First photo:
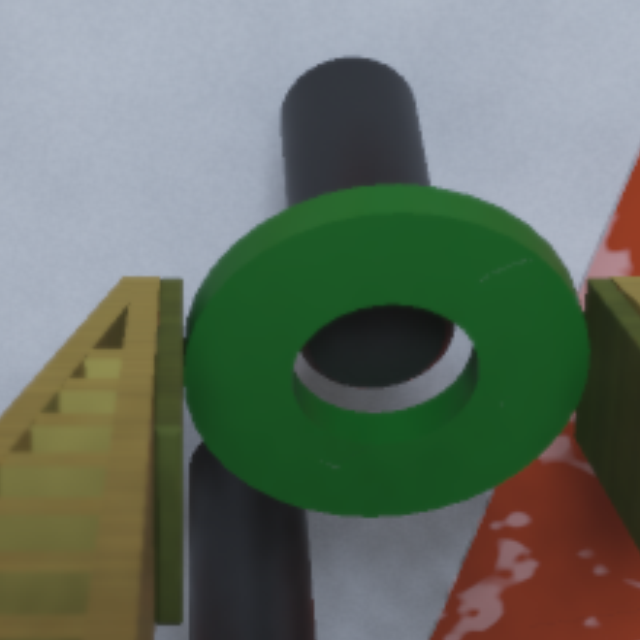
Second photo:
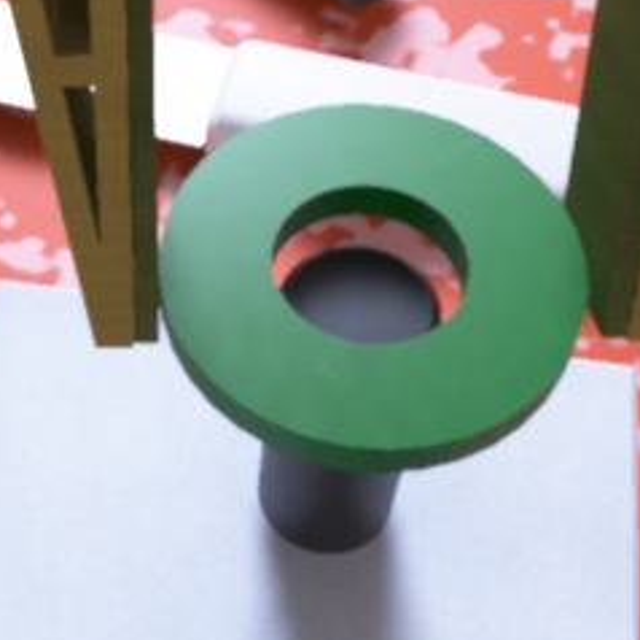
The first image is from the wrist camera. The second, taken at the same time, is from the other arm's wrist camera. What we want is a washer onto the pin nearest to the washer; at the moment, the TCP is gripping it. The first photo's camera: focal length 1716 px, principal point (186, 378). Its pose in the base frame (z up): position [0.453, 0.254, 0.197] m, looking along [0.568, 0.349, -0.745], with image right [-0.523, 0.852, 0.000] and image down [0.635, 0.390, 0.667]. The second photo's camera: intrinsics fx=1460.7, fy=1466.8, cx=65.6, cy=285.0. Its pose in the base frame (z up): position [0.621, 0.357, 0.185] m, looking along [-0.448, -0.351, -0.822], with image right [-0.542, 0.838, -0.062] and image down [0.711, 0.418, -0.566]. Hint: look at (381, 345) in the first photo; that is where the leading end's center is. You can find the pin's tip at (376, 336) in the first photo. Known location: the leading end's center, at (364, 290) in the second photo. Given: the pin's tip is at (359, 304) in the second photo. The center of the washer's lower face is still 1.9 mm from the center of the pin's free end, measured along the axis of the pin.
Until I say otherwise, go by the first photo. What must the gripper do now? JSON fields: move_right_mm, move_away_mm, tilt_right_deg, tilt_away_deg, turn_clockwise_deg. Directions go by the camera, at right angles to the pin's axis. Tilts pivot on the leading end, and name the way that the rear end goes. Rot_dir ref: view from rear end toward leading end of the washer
{"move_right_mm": -0.4, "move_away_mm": 0.4, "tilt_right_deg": 0, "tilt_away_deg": 0, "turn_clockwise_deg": 0}
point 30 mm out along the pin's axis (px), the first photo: (403, 551)
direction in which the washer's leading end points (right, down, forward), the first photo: [0.00, -0.66, 0.75]
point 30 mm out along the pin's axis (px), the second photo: (396, 104)
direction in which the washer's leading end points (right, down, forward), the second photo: [0.06, 0.57, 0.82]
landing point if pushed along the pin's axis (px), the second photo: (362, 301)
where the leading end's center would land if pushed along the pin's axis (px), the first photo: (379, 333)

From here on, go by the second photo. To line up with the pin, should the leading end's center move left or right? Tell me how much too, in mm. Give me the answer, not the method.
0 mm

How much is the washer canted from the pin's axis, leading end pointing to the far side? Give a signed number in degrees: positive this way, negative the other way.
0
